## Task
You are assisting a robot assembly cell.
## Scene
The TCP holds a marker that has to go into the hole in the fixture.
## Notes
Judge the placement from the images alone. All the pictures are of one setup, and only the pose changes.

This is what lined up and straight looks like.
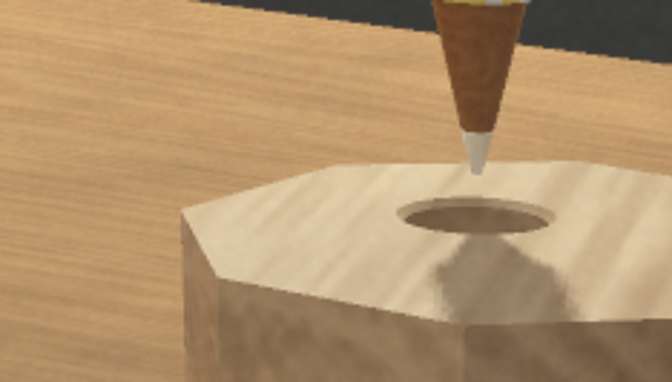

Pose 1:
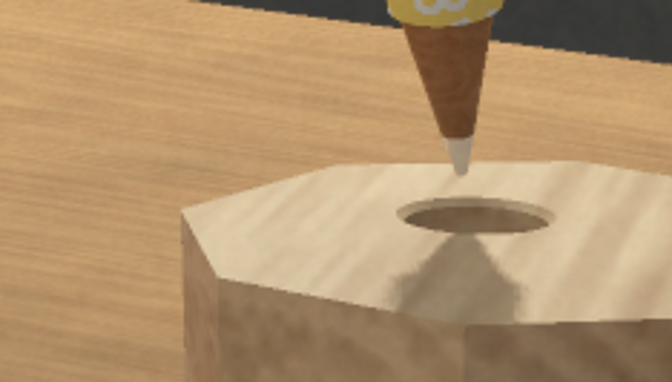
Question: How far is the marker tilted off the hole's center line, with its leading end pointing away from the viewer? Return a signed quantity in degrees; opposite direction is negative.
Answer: 12

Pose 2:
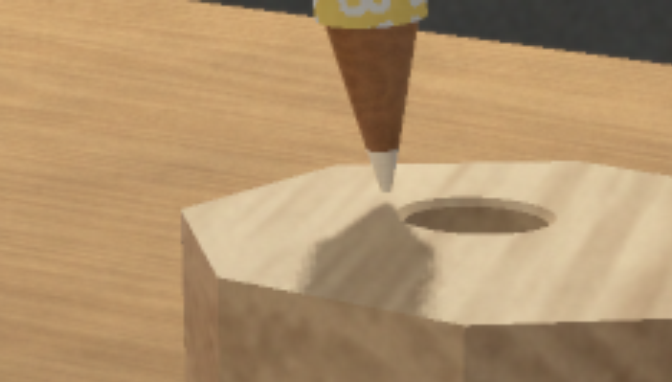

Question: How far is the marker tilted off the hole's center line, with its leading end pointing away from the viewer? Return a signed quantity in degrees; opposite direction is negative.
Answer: 2
